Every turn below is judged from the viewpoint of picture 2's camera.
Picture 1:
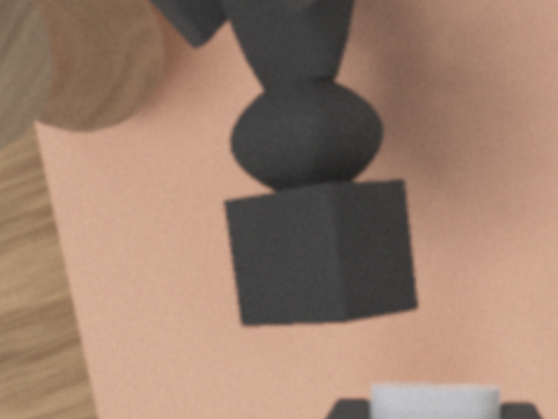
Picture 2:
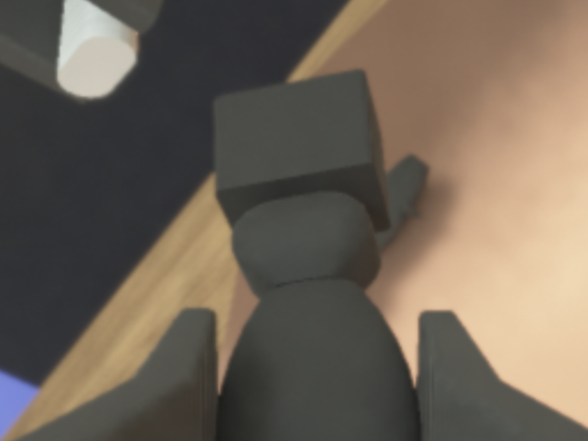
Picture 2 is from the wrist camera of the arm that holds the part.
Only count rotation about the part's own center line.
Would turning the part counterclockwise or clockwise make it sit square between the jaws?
clockwise
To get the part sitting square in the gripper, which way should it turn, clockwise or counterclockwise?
clockwise
